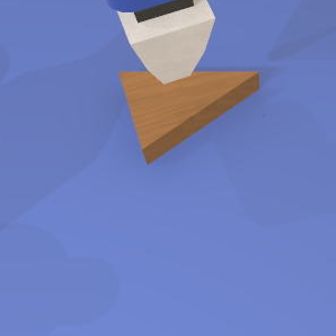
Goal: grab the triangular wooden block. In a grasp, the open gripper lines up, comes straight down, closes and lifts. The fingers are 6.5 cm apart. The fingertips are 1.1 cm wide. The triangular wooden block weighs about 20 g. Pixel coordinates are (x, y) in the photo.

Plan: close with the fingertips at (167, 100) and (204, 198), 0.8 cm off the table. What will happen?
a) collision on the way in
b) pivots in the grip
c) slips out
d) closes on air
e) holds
a
